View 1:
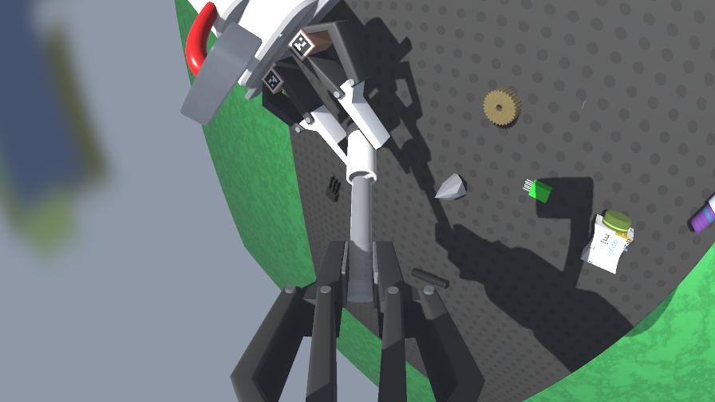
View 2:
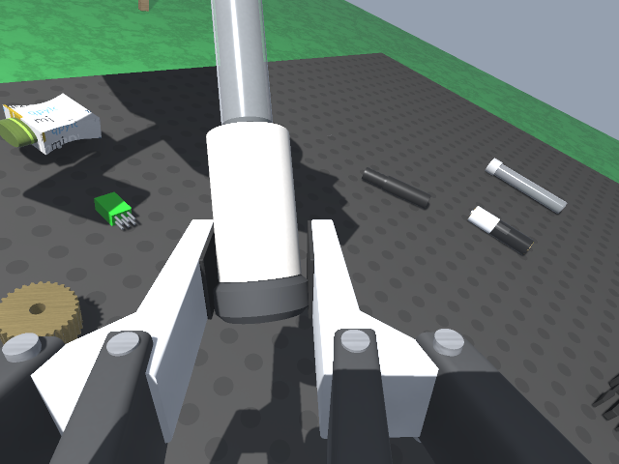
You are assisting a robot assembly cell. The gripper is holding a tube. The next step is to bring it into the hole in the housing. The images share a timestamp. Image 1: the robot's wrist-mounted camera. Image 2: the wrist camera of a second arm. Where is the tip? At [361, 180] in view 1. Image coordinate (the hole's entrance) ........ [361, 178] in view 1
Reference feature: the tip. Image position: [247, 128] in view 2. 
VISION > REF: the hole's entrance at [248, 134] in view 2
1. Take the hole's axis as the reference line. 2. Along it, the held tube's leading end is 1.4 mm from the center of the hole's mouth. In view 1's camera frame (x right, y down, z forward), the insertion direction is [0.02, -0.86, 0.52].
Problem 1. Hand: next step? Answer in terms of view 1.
It's lined up and straight, so push it straight in.
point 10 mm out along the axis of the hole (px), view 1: [361, 191]
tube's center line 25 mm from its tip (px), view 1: [361, 212]
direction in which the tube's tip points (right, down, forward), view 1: [0.02, -0.86, 0.52]
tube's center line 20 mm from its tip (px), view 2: [241, 51]
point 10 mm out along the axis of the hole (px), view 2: [244, 95]
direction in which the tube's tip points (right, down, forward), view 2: [0.09, 1.00, -0.01]
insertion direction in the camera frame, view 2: [0.09, 1.00, -0.01]
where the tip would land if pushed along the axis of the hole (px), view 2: [248, 134]
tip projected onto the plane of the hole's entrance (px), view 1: [361, 178]
